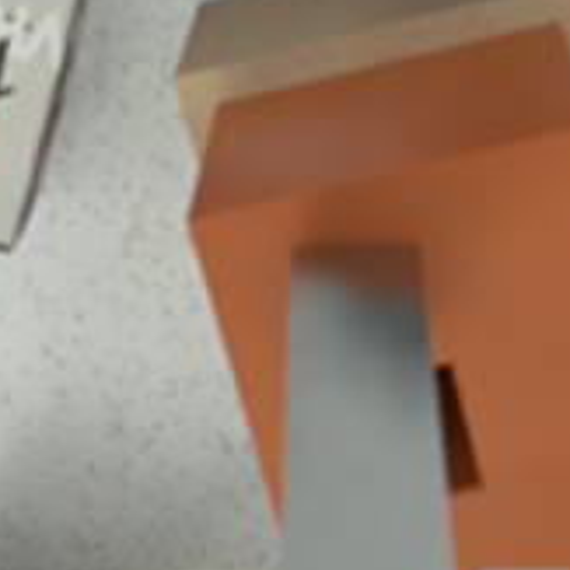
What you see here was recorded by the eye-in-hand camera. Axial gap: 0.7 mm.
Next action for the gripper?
Swing the held peg's back end 4 degrees toward the camera, pivoting on its leading end. Turn it 14 degrees counterclockwise, as seen from its back end. Shift the held peg 3.9 mm right and 14.4 mm away from the camera. Then guide it straight in.

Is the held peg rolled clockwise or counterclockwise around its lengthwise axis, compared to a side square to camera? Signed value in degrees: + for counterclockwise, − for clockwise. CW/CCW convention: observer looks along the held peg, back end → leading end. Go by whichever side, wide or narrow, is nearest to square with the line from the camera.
-2
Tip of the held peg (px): (355, 301)
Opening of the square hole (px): (399, 441)
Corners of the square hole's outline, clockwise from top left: (314, 395), (451, 363), (483, 486), (348, 516)
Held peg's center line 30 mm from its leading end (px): (361, 478)
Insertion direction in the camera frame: [0.00, -0.36, 0.93]
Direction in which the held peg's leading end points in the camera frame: [-0.02, -0.43, 0.90]
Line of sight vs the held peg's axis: 27 degrees
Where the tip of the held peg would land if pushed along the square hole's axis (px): (355, 298)
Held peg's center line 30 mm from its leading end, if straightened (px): (352, 451)
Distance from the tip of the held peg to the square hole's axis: 14.9 mm
